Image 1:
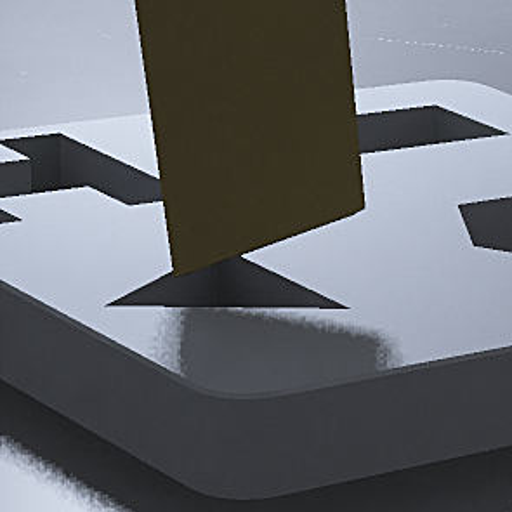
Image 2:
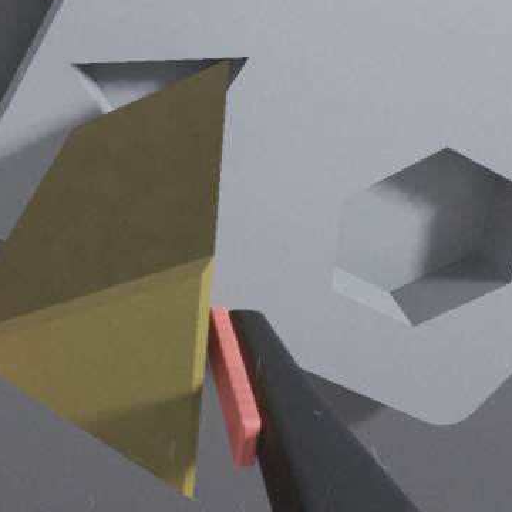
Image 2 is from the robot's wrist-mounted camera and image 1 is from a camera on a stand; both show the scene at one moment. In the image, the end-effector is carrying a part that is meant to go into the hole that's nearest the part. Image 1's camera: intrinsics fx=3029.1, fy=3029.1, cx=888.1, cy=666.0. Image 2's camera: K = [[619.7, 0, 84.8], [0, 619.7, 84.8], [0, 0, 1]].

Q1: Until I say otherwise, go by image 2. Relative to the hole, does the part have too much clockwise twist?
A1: No.
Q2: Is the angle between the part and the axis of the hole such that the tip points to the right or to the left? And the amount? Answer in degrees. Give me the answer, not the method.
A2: right, 13°
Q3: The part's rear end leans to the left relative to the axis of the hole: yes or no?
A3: yes
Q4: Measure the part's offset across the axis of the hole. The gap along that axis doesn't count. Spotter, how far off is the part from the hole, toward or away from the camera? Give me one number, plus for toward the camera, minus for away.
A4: -2.1 mm
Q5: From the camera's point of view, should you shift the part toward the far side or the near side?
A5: The near side
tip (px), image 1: (238, 223)
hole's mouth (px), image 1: (225, 286)
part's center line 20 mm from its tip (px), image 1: (225, 122)
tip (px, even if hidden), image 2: (171, 135)
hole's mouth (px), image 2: (159, 108)
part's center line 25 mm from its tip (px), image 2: (156, 191)
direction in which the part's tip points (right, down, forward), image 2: [0.23, -0.35, 0.91]
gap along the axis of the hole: 11.5 mm
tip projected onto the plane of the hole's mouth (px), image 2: (164, 114)
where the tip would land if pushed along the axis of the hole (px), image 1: (238, 286)
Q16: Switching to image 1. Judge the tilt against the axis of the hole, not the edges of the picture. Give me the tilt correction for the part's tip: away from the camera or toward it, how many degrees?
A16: Toward the camera, 12°
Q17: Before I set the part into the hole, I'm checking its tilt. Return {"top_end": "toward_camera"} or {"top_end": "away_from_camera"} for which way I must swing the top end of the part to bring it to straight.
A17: {"top_end": "away_from_camera"}
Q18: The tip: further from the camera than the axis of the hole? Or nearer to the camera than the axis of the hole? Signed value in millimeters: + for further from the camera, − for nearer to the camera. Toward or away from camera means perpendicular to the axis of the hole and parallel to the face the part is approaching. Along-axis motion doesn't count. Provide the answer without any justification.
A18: 0.4
